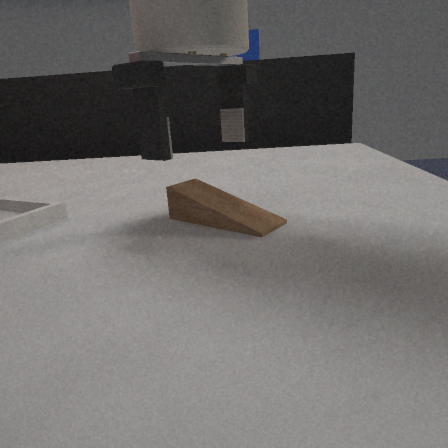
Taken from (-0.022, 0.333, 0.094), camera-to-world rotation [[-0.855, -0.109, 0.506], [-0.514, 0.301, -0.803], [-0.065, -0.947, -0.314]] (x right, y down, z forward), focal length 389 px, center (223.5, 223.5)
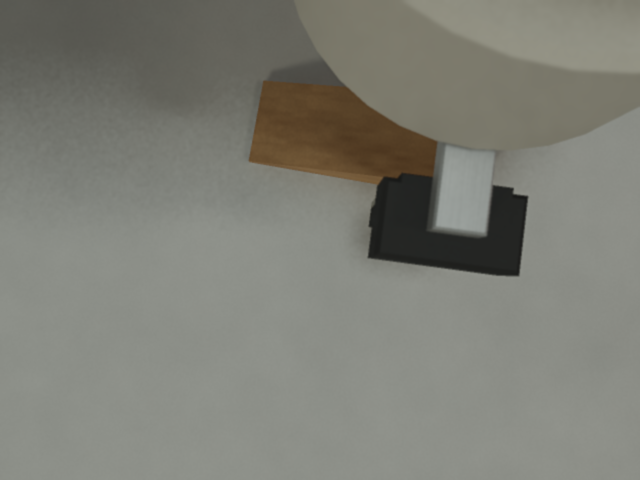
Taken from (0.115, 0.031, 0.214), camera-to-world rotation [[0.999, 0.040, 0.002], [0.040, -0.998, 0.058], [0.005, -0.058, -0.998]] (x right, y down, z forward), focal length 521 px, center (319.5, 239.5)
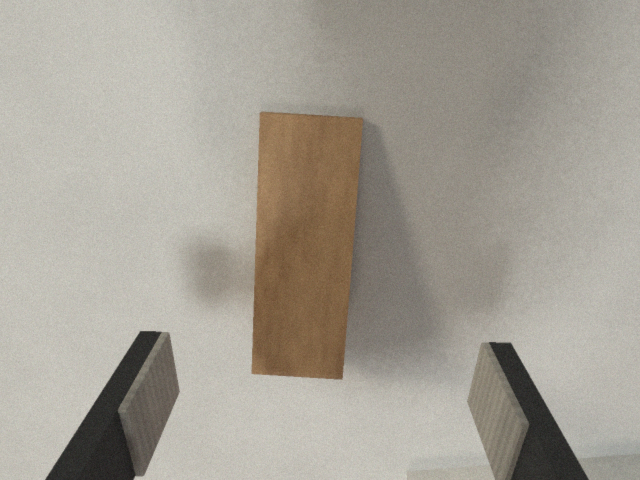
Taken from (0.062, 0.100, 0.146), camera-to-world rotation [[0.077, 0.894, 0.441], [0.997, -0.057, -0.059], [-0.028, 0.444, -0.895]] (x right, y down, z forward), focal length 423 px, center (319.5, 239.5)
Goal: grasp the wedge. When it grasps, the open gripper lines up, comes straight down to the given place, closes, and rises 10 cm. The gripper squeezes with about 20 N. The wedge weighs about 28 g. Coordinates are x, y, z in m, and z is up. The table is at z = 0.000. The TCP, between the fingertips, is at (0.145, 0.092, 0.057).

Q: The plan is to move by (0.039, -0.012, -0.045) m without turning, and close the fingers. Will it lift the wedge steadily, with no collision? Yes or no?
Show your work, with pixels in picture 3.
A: Open fingertips: (203, 359) and (402, 366)
Their height above the table: 0.012 m
Way in: clear.
The fingers overlap it by 0.015 m from their tips.
Width at the pads: 0.033 m
Once gripped, the pads press on it head-on.
Weight: about 28 g
Center of mass: (303, 276), 0.033 m horizontally from the middle of where it's gripped
The pads can hold that.
Answer: Yes
